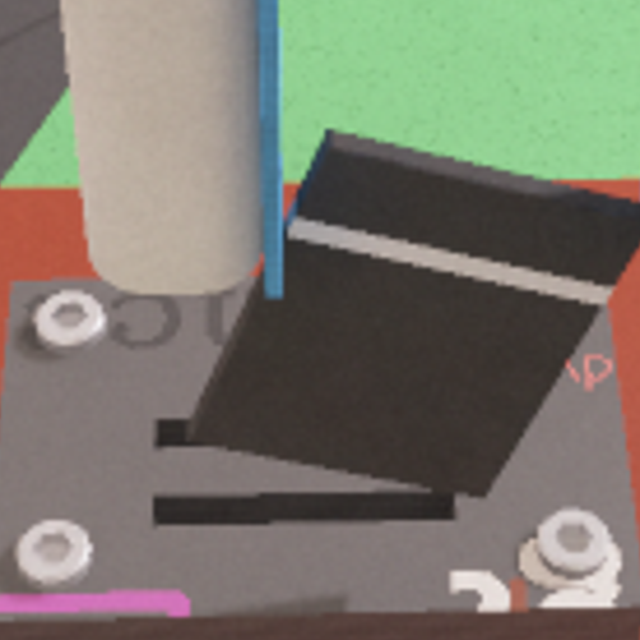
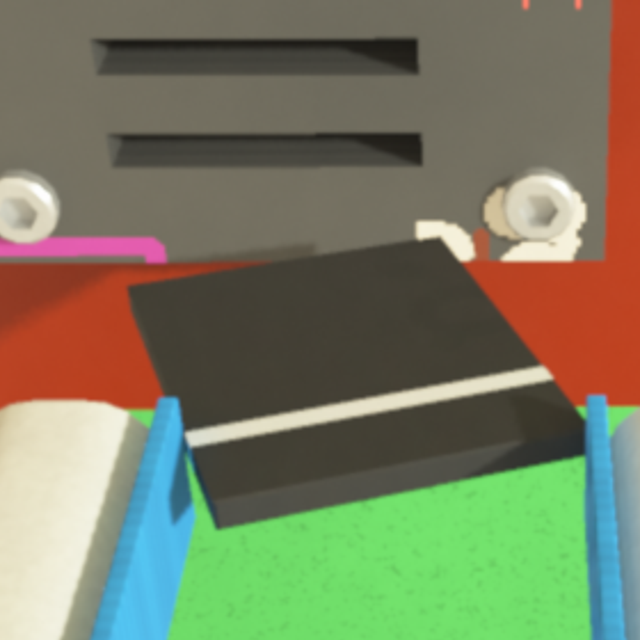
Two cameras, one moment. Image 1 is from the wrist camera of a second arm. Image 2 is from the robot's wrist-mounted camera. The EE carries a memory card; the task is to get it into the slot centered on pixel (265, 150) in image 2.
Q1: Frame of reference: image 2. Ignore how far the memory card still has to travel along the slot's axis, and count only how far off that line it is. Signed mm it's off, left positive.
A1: -4 mm

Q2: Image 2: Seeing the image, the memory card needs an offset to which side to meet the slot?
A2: The left

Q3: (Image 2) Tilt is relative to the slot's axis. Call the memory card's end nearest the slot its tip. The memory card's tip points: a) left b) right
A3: a

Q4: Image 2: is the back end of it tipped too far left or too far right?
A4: right

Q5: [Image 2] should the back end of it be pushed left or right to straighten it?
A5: left

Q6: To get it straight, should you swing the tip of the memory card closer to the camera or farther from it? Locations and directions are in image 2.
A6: closer

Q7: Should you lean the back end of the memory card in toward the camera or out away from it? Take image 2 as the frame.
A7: away

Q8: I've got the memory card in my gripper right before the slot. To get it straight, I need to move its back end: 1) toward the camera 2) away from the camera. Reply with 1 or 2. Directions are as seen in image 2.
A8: 2

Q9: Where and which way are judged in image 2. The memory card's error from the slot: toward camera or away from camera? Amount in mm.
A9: Away from camera, 3 mm.

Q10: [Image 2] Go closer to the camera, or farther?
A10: Closer.

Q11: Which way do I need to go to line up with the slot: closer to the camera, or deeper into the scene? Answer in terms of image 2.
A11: Closer to the camera.
